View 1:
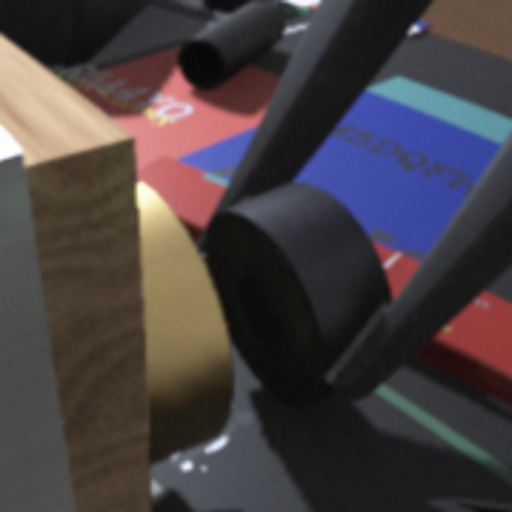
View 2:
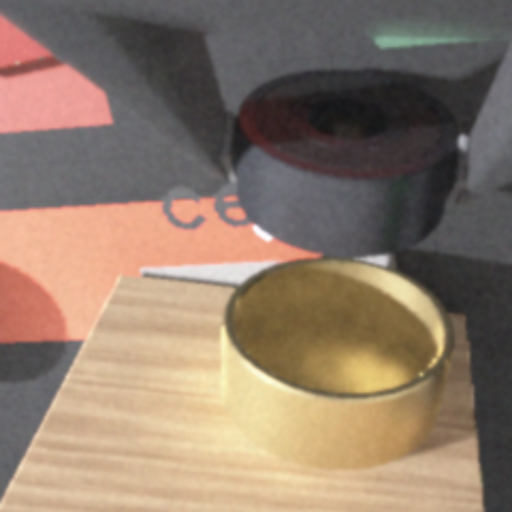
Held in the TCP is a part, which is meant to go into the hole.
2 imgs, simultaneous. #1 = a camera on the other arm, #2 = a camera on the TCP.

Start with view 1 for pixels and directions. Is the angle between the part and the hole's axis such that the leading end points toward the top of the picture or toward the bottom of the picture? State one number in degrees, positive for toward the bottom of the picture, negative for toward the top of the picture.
+4
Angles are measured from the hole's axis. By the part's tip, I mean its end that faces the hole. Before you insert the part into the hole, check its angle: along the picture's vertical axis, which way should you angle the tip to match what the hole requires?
Up
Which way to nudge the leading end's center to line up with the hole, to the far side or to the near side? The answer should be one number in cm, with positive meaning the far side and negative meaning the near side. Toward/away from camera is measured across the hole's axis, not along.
-0.9
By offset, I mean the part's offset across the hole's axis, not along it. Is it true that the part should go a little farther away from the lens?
No
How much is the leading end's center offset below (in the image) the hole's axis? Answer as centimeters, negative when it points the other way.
+0.6
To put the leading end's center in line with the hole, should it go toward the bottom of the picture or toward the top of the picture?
Up
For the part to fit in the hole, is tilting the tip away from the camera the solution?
No
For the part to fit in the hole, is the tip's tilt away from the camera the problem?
Yes
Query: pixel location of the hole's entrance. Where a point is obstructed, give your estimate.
(160, 312)
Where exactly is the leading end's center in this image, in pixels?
(260, 311)
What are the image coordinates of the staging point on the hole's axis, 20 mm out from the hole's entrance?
(266, 274)
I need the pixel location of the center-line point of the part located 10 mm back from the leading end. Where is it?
(304, 290)
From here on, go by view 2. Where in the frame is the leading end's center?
(341, 192)
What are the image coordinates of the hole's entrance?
(339, 319)
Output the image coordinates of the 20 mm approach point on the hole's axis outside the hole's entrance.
(350, 227)
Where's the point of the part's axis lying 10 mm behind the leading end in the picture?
(345, 145)
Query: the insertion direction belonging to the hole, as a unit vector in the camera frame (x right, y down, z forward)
[-0.08, 0.85, 0.53]
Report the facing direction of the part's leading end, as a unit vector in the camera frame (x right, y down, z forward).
[-0.07, 0.79, 0.60]
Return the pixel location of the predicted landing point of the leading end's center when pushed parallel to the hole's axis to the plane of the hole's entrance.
(330, 286)
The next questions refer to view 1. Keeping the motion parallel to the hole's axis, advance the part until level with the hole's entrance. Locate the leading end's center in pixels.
(155, 351)
